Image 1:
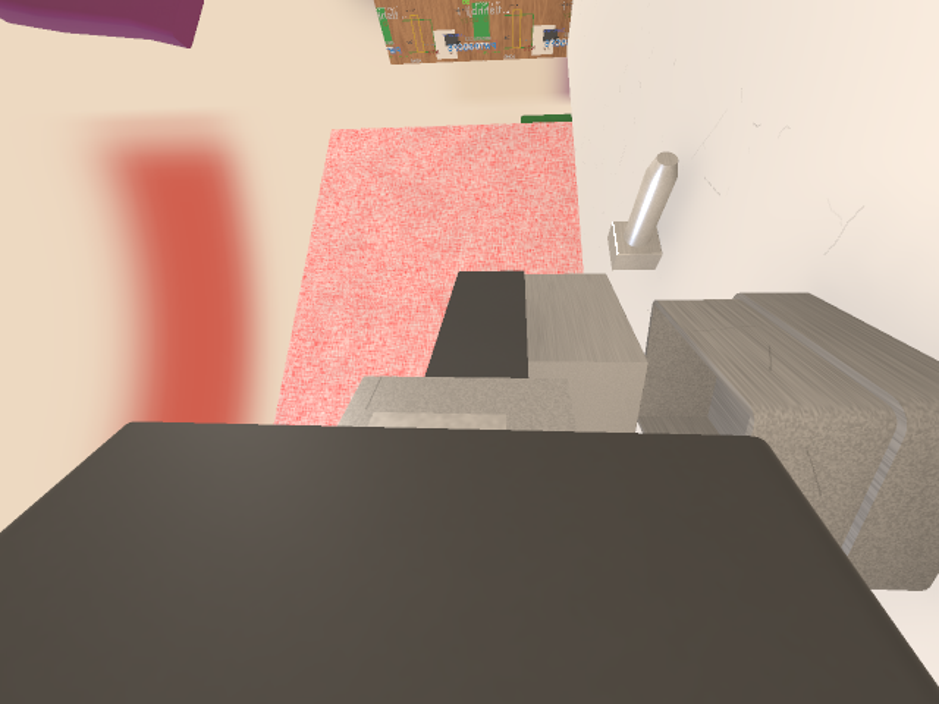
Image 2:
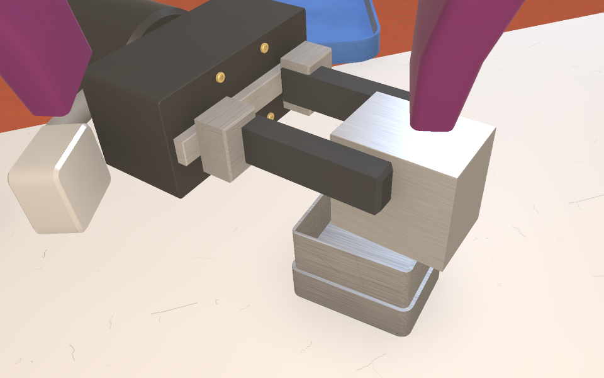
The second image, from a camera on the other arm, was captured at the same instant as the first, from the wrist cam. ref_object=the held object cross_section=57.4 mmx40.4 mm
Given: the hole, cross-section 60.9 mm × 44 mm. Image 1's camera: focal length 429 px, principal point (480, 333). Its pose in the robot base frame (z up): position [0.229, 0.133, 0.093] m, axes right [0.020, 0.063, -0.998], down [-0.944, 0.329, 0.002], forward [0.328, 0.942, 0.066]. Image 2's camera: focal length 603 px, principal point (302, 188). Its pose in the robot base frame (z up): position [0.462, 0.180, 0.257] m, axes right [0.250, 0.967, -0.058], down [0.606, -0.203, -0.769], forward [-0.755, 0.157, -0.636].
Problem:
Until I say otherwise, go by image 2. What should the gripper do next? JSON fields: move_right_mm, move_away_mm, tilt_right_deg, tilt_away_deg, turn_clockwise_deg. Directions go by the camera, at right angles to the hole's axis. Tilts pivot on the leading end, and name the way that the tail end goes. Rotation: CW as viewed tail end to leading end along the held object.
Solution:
{"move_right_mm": -17.9, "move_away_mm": 12.0, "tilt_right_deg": -1, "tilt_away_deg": 0, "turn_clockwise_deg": -5}
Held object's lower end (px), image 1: (615, 365)
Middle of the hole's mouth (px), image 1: (676, 416)
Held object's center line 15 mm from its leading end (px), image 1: (568, 365)
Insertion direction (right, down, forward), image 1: [1.00, 0.00, -0.07]
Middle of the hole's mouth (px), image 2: (367, 222)
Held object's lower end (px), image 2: (404, 221)
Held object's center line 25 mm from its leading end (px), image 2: (408, 181)
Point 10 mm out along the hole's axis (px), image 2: (367, 207)
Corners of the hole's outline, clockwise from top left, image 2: (334, 181), (439, 213), (407, 270), (294, 230)
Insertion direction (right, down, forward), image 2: [0.06, 0.77, 0.64]
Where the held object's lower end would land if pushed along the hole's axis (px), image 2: (403, 240)
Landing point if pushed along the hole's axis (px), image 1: (655, 365)
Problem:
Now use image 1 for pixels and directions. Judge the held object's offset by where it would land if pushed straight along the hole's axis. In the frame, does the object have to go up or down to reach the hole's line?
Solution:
It has to go down in the frame.
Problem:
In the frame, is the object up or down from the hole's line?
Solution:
It's up from the line in the frame.
